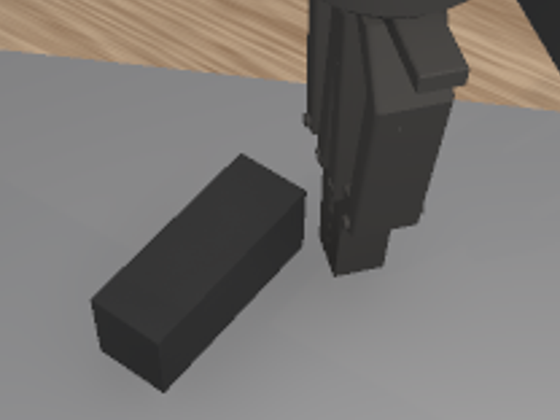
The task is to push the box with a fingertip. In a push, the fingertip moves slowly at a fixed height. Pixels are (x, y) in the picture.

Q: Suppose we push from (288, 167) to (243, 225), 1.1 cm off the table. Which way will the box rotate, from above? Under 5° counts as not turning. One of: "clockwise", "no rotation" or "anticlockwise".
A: no rotation
